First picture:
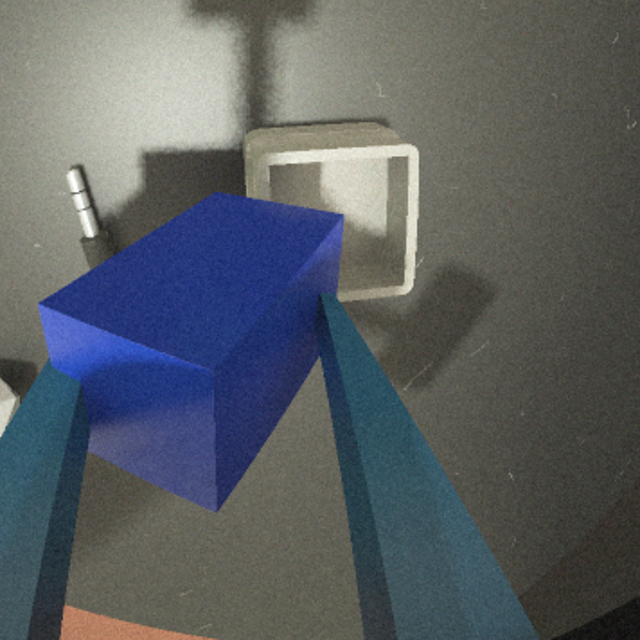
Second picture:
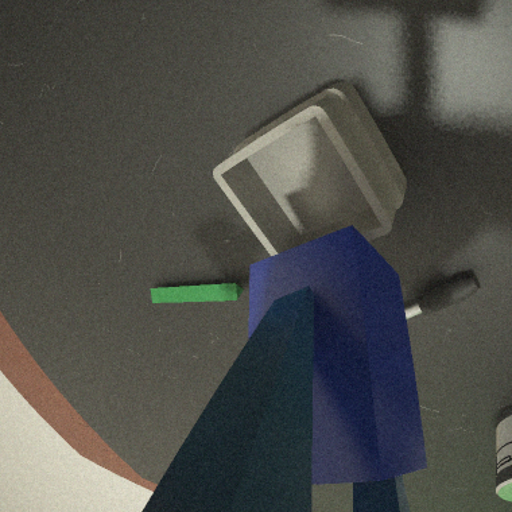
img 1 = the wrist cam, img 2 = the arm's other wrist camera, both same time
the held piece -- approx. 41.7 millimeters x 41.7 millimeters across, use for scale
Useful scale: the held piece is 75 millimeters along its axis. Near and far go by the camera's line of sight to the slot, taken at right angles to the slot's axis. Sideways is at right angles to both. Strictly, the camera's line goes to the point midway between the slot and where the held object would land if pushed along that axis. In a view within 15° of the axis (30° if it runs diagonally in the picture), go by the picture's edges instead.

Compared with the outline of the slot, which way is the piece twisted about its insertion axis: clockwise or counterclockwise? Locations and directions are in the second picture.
It's twisted clockwise.
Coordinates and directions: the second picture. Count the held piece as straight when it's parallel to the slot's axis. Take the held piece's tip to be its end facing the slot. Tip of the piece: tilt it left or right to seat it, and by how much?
Right by 27°
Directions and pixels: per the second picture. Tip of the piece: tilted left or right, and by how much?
Left by 27°
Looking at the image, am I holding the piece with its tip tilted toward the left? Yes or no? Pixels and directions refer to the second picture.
Yes
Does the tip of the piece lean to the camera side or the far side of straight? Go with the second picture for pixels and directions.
It leans to the camera side, by 15°.
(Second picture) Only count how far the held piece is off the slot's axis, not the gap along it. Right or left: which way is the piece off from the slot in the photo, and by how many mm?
Right, 23.7 mm
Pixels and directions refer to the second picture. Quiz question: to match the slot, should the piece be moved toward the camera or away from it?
Toward it
